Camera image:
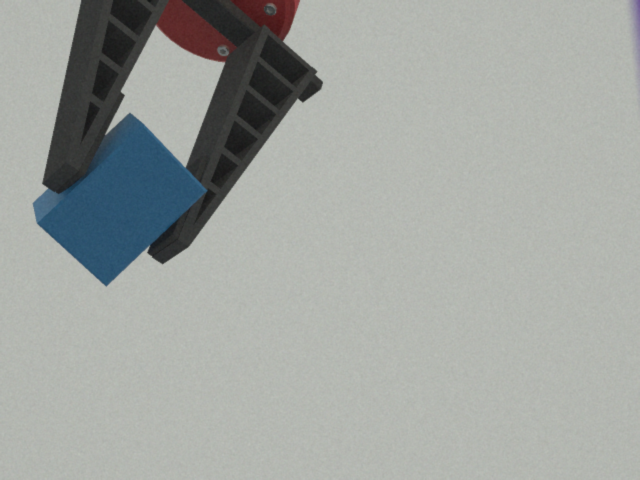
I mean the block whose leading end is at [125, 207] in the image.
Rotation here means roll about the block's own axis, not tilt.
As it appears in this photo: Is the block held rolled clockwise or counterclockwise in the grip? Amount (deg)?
10° clockwise

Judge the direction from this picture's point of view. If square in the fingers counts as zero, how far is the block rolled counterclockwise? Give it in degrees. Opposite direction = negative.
-10

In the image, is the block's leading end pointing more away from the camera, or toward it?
Toward
